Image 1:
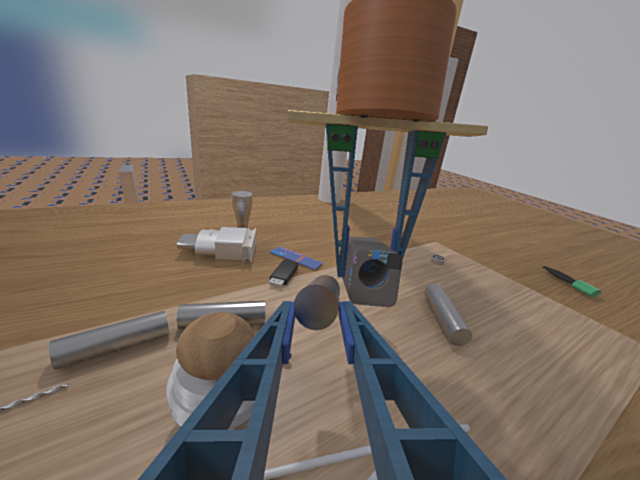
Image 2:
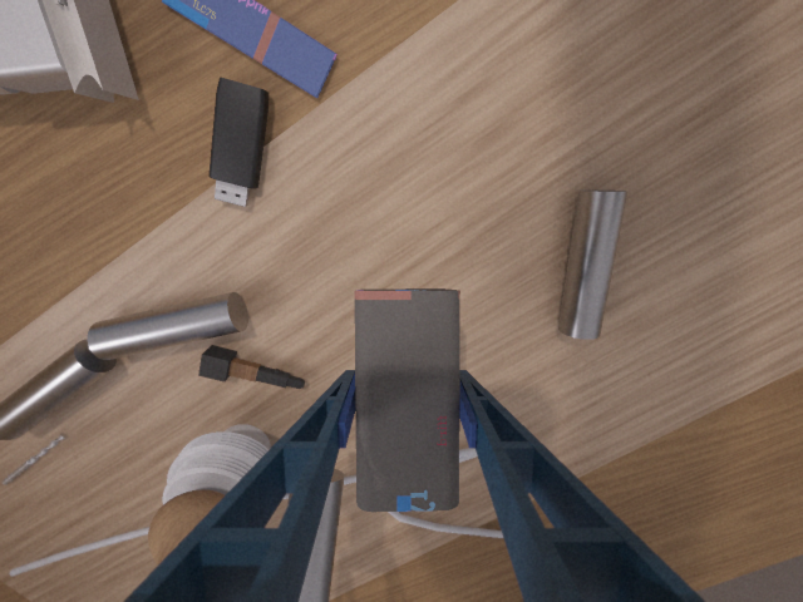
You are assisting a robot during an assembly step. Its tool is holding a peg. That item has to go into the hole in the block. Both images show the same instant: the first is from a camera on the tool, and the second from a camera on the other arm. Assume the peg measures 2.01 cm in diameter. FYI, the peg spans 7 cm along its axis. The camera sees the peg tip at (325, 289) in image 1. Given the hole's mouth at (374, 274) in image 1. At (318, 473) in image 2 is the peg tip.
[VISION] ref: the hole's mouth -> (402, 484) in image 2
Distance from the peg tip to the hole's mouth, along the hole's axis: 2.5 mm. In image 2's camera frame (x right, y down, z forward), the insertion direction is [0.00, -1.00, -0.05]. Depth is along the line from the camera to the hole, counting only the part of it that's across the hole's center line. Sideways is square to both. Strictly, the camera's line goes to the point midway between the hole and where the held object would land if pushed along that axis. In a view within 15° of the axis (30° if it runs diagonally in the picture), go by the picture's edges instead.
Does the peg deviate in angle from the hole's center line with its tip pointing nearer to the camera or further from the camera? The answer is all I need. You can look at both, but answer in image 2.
Further

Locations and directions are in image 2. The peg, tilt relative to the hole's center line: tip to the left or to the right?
Right

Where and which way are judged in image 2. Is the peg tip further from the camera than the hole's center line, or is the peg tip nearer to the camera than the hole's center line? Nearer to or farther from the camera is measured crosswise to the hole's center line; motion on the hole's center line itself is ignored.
Further
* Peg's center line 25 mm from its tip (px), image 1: (322, 294)
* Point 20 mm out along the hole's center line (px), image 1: (380, 283)
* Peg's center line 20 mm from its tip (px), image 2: (311, 529)
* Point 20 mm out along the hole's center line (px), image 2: (402, 538)
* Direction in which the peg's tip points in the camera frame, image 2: [0.11, -0.98, 0.15]
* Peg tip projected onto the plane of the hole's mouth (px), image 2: (318, 467)
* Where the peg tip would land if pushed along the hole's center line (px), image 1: (325, 288)
